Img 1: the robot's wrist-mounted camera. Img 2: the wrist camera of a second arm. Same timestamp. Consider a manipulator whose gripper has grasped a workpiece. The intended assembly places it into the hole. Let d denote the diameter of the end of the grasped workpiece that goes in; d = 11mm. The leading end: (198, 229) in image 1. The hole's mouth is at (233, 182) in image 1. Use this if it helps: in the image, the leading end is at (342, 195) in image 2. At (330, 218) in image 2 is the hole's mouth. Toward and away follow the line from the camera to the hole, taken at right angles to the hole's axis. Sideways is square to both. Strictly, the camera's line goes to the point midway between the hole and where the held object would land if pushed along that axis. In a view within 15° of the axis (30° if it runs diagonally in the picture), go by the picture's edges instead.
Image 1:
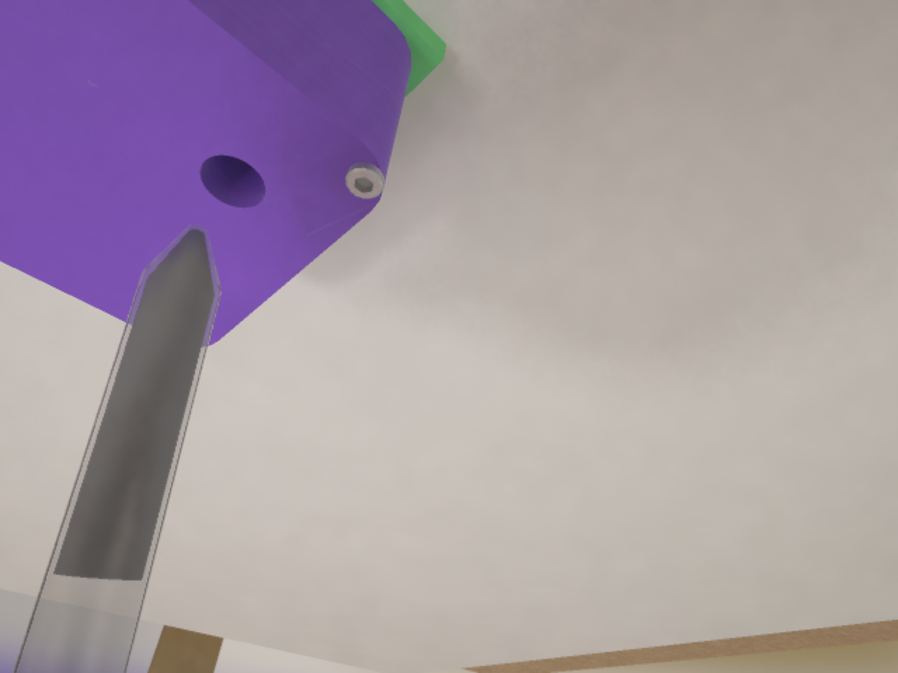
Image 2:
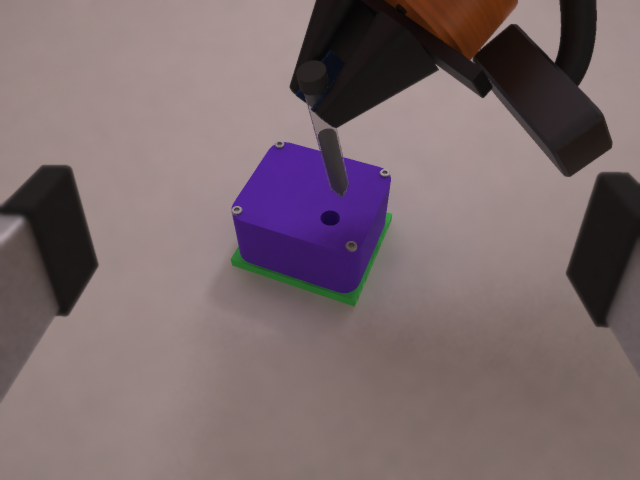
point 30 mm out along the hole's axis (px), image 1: (174, 304)
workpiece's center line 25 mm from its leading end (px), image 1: (155, 377)
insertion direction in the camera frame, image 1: [0.08, -0.78, 0.62]
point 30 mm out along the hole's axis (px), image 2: (330, 183)
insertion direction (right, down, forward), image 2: [0.01, 0.60, 0.80]
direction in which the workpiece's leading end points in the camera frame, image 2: [0.19, 0.50, 0.84]
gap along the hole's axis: 20 mm
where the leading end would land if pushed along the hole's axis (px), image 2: (341, 217)
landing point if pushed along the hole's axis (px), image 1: (235, 154)

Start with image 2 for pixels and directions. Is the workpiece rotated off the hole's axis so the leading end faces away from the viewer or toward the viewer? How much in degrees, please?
7° away

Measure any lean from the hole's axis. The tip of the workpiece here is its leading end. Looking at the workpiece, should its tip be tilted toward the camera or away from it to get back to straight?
toward

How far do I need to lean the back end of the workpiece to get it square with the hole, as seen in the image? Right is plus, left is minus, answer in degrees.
10°

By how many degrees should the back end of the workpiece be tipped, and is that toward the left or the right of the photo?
10°, toward the right.

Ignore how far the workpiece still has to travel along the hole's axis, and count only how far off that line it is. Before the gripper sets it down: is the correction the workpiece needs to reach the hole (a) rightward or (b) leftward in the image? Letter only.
b

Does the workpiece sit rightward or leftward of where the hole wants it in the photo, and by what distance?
Rightward, 7 mm

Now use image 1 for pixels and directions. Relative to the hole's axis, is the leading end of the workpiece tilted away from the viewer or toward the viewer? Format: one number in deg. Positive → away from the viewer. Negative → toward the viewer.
-9

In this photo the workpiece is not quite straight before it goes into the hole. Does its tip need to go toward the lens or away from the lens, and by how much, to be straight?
Away from the lens, 9°
